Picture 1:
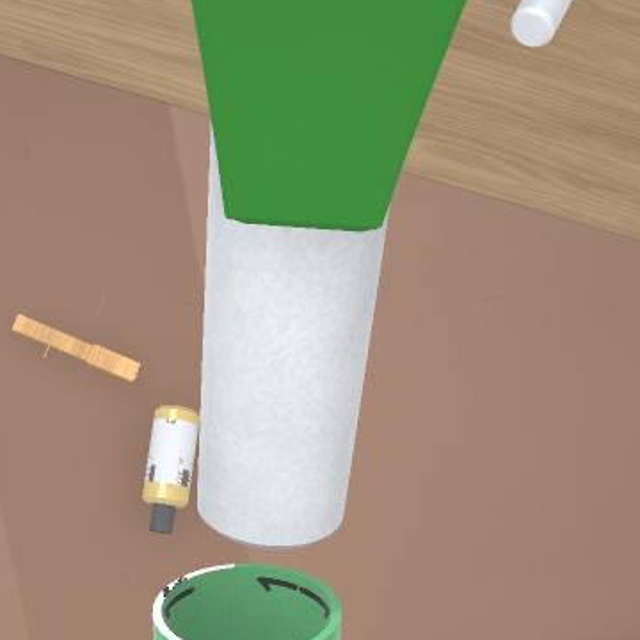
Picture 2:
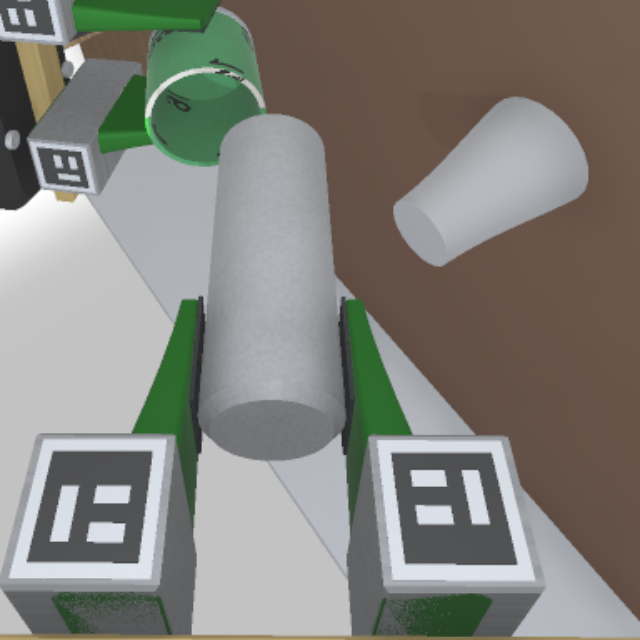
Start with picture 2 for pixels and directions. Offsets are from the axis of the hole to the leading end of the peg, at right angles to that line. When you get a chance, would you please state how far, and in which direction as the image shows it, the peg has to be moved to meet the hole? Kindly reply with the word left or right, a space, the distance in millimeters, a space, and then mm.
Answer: left 13.6 mm
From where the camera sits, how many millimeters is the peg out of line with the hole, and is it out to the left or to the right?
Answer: 13.6 mm, to the right
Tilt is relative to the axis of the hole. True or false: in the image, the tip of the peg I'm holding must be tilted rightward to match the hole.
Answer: False
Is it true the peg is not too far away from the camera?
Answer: No
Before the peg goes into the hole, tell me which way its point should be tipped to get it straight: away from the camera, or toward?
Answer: Away
